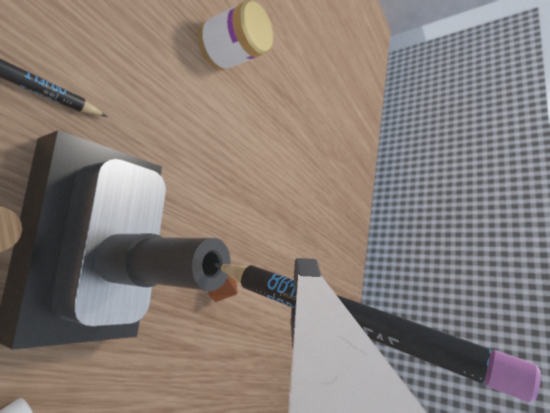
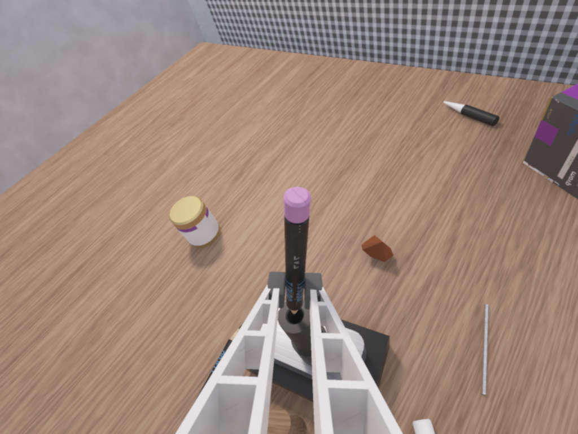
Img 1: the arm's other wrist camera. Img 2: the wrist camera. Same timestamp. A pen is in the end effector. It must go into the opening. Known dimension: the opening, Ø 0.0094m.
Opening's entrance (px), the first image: (212, 264)
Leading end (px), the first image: (215, 264)
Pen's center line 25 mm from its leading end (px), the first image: (267, 283)
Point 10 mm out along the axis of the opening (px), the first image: (231, 265)
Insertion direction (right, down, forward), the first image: [-0.81, 0.05, 0.58]
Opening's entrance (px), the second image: (294, 315)
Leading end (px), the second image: (294, 314)
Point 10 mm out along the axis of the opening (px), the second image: (290, 308)
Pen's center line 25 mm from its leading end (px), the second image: (294, 295)
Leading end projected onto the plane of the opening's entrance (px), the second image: (294, 315)
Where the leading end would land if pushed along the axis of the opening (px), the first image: (212, 264)
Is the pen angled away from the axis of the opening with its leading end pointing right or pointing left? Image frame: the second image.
Left
